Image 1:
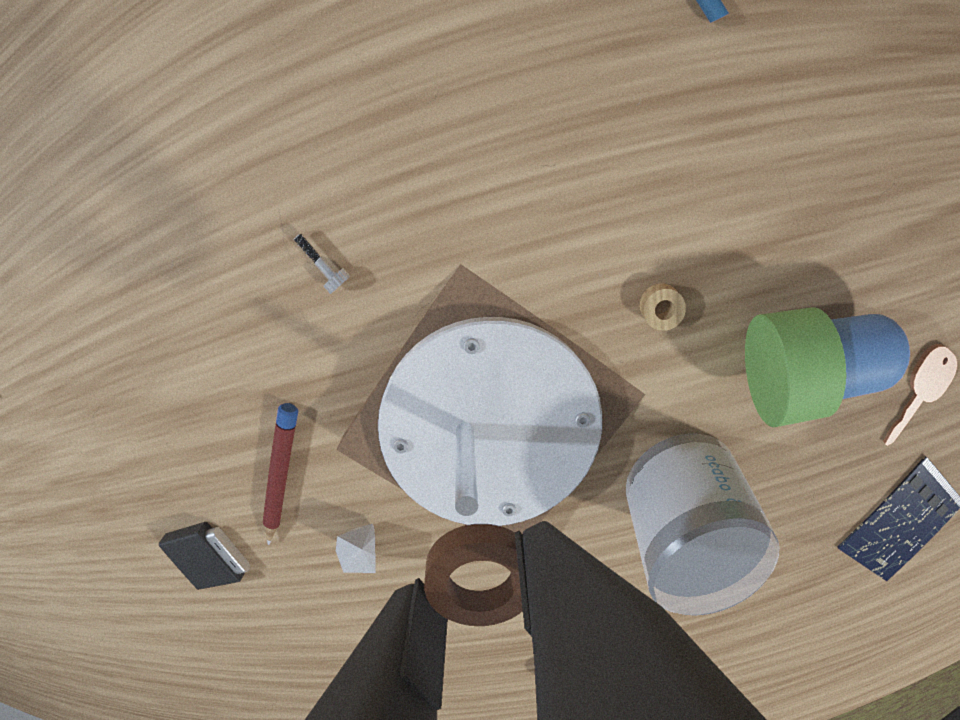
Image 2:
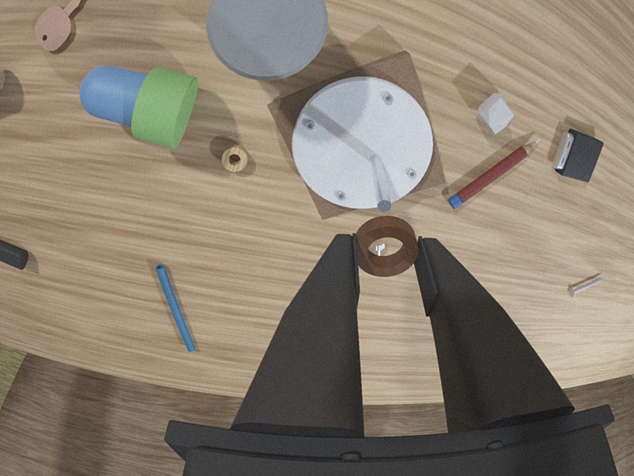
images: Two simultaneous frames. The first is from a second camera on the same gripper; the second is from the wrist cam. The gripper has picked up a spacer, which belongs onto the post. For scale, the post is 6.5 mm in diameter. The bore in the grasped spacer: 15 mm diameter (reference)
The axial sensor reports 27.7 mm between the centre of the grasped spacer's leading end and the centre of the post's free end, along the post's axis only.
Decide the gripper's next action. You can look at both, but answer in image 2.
It's lined up and straight, so guide it straight on.
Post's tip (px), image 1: [466, 506]
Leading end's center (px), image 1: [479, 566]
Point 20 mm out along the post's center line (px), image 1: [467, 549]
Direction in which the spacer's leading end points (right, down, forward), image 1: [-0.04, -0.28, 0.96]
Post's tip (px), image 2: [384, 205]
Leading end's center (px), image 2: [384, 241]
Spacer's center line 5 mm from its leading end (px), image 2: [386, 249]
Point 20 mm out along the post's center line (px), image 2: [389, 231]
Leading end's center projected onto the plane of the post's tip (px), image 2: [379, 204]
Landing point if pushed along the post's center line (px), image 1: [476, 503]
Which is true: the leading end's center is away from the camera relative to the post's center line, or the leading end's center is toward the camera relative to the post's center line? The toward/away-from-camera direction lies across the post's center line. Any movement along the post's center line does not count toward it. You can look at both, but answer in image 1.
Toward
